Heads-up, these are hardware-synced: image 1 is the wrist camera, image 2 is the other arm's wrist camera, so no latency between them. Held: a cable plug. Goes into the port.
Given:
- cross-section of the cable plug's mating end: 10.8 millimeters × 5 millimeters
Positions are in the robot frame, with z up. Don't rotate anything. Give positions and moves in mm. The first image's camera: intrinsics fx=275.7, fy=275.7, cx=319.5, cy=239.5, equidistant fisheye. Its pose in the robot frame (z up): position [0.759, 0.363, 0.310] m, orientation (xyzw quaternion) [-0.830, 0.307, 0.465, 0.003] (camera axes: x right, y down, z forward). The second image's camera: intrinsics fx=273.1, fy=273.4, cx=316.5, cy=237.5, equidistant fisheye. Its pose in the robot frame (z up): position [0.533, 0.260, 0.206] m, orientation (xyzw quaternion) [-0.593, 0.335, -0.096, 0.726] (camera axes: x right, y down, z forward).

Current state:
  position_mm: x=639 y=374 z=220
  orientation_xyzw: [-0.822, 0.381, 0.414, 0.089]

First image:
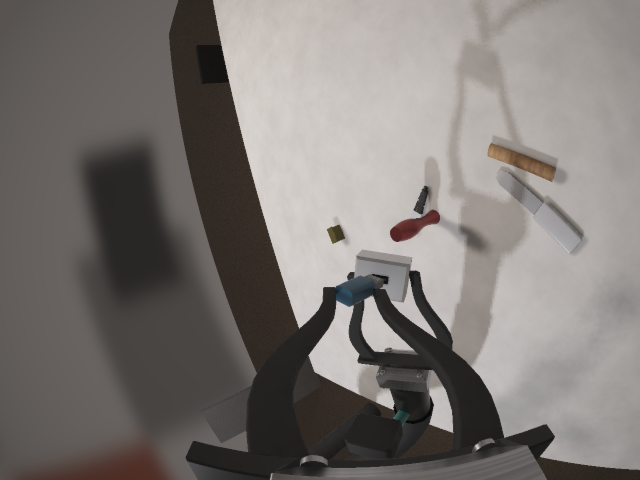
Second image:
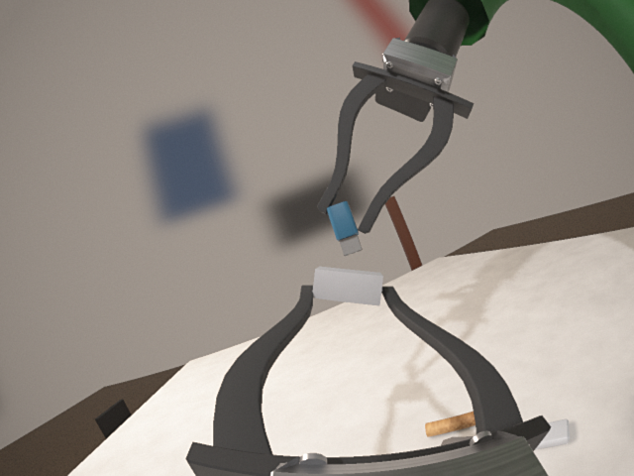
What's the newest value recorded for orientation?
[-0.822, 0.381, 0.414, 0.089]
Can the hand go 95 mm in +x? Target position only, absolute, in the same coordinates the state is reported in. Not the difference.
x=734 y=374 z=220
